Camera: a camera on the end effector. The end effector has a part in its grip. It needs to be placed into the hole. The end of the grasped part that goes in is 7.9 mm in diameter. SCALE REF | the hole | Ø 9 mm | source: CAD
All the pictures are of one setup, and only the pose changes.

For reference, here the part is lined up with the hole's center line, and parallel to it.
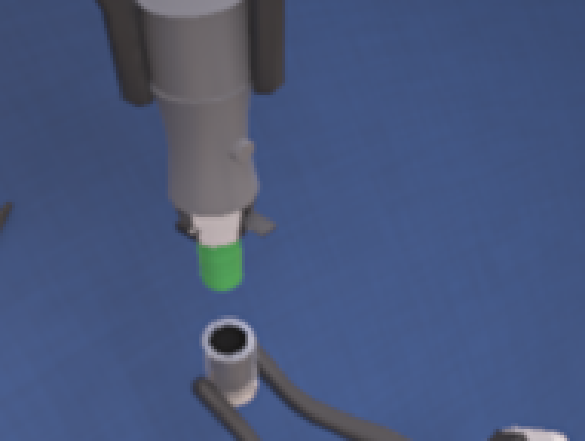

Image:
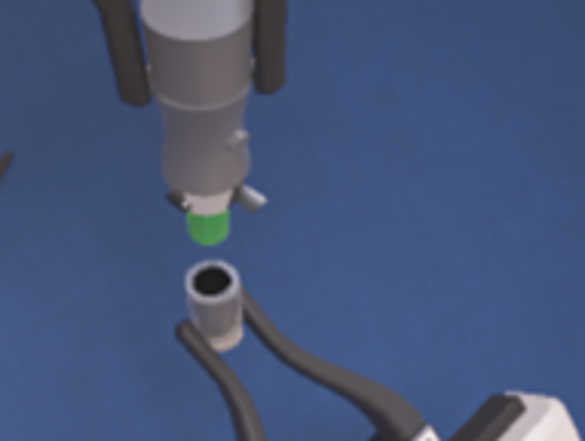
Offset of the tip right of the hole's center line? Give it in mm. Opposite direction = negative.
0.7

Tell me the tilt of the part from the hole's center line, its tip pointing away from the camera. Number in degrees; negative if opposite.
11

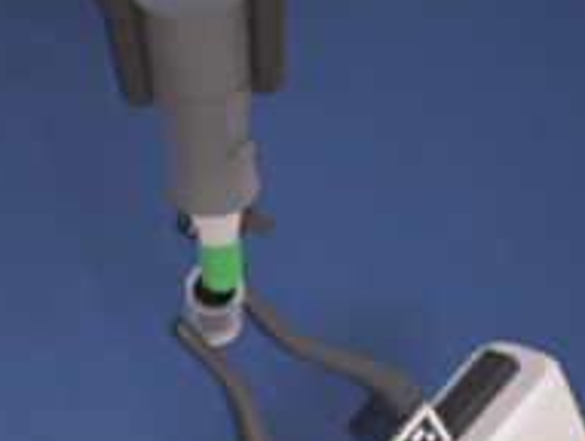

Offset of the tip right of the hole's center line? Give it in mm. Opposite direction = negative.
1.5

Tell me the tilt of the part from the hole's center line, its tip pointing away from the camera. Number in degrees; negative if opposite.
-15

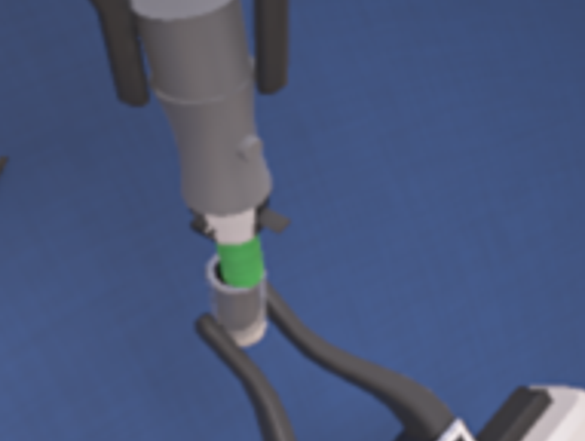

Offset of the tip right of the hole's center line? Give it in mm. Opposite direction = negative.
1.6

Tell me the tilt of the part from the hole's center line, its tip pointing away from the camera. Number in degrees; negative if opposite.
0

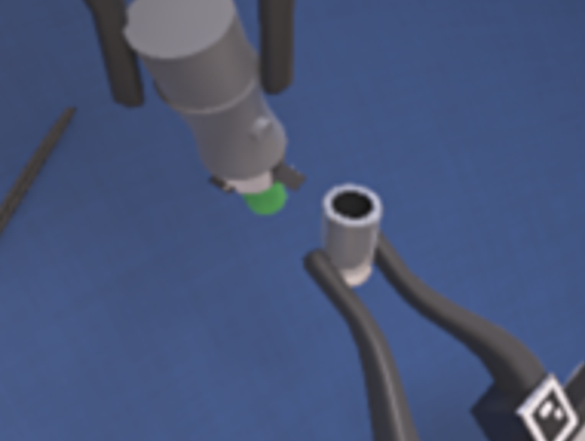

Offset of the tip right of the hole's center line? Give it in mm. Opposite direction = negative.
-17.1

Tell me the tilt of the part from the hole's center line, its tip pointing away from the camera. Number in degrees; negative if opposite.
21

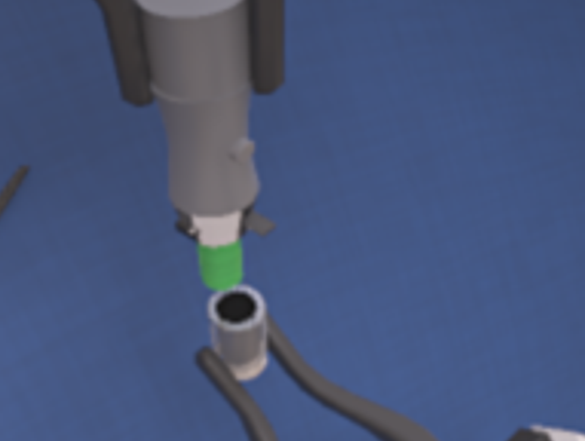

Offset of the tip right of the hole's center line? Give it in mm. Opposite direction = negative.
-2.2

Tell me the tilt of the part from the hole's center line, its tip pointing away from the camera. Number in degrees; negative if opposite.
0

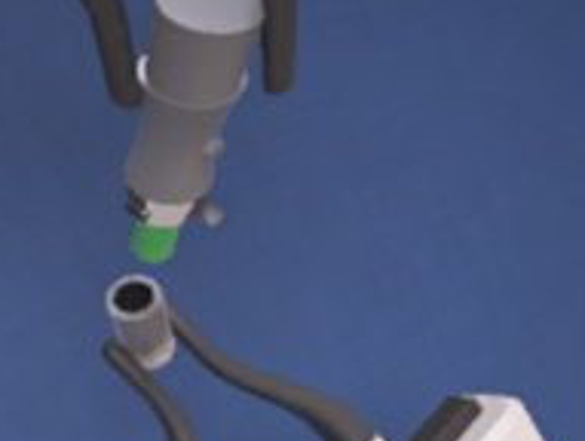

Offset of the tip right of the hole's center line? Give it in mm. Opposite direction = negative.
6.3

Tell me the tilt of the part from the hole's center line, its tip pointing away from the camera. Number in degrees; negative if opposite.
11

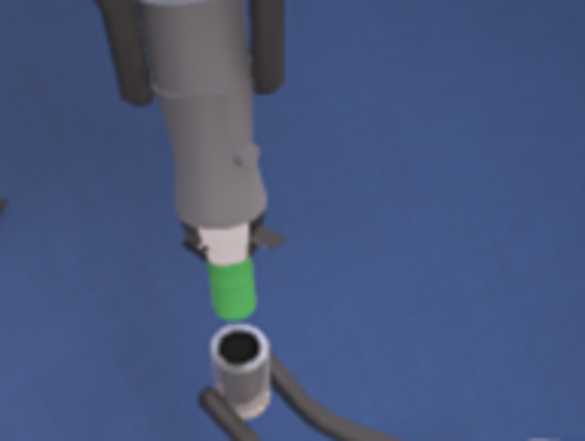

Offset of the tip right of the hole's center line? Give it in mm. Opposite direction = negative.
-0.2

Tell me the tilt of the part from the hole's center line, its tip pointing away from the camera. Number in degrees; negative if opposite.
-9
